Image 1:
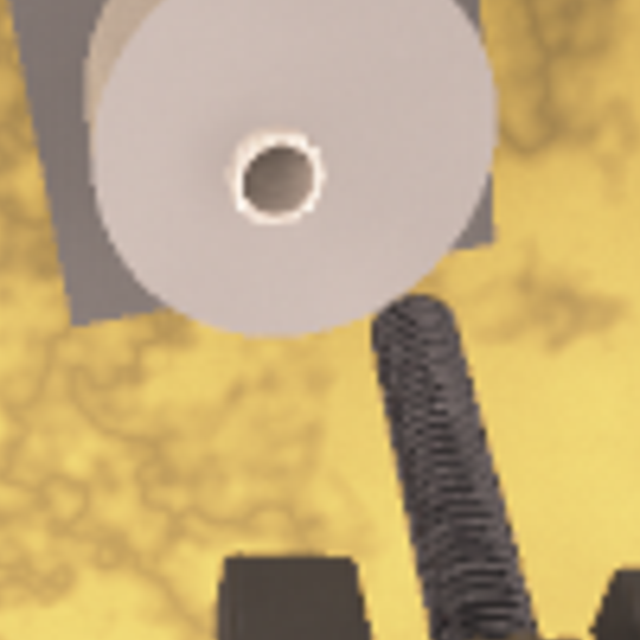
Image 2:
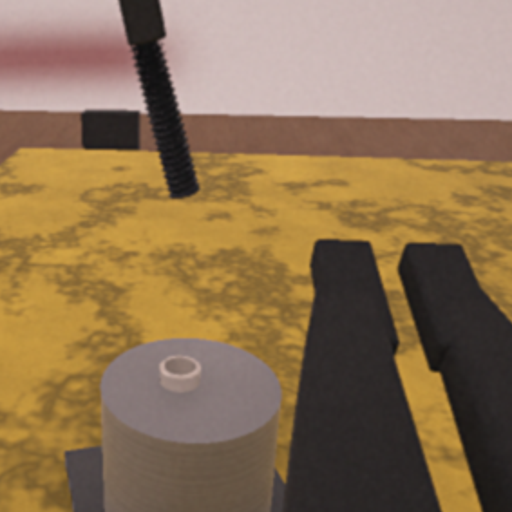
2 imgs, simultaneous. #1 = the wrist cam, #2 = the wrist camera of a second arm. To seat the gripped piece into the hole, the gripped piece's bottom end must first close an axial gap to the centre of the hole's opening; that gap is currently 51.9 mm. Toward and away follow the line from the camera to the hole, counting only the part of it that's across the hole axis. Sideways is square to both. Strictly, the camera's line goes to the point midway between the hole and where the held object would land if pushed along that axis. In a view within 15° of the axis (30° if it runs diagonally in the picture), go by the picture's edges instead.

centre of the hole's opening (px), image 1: (278, 181)
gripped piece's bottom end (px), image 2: (184, 193)
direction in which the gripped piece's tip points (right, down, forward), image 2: [0.27, 0.90, 0.35]
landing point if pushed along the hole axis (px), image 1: (326, 183)
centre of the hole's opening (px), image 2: (180, 366)

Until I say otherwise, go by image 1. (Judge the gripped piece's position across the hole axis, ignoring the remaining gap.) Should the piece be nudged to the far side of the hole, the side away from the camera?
No

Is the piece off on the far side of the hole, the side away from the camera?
Yes
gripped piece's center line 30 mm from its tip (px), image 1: (462, 541)
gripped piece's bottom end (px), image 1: (411, 326)
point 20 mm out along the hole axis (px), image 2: (181, 301)
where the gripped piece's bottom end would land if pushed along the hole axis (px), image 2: (180, 378)
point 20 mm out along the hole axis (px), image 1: (301, 227)

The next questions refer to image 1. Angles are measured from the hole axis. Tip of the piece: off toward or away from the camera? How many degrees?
Toward, 12°

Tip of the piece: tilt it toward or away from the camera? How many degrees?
Away, 12°

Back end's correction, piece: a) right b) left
a

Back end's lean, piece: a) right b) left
b
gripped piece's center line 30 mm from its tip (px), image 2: (151, 68)
